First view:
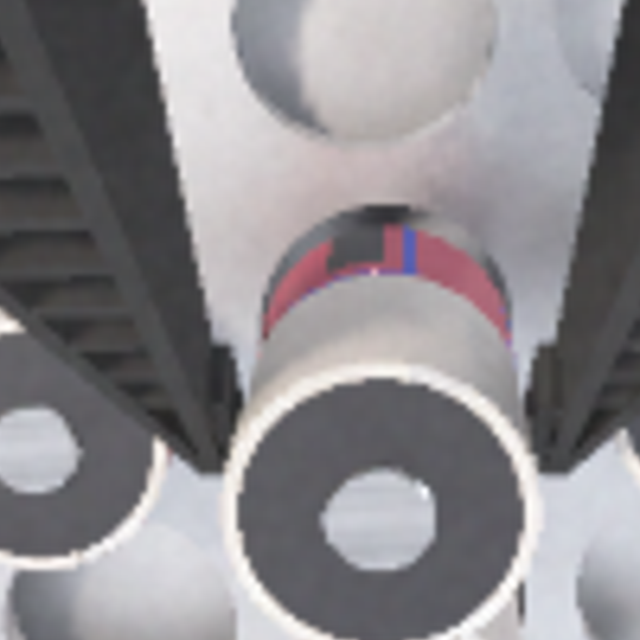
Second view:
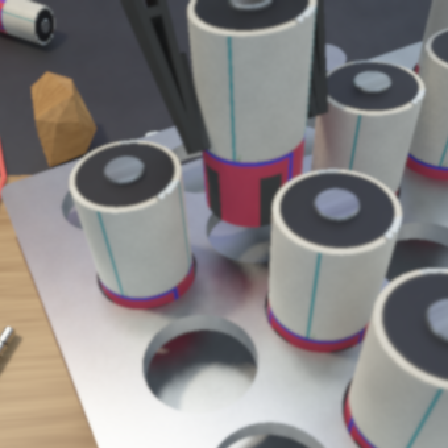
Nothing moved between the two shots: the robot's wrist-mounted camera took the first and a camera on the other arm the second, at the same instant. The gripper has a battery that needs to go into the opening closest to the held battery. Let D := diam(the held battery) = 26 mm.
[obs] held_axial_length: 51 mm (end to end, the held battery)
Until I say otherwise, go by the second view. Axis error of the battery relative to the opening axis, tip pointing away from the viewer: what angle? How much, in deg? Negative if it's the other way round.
0

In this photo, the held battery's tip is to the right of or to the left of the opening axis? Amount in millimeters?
left, 0.4 mm

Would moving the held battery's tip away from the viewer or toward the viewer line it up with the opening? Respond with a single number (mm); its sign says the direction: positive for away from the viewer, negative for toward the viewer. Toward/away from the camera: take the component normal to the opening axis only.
-1.0

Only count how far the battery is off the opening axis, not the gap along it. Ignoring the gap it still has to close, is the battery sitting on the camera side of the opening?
No
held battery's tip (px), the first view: (386, 345)
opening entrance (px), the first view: (386, 327)
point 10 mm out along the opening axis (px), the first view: (386, 352)
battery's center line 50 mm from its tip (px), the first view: (380, 516)
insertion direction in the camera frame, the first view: [0.00, -0.45, 0.89]
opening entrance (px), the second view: (254, 227)
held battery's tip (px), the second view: (252, 195)
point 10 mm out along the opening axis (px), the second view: (254, 200)
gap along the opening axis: 10.9 mm
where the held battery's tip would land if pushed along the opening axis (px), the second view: (252, 224)
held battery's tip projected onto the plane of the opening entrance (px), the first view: (386, 318)
